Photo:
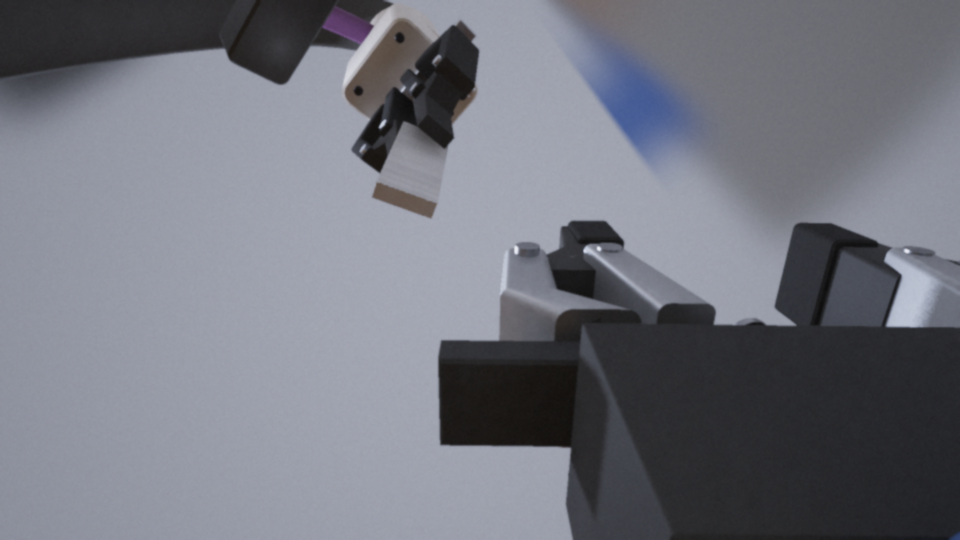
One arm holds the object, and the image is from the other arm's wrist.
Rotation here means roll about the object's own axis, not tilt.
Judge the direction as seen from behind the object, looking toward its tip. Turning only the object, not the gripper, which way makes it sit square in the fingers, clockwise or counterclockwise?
Counterclockwise
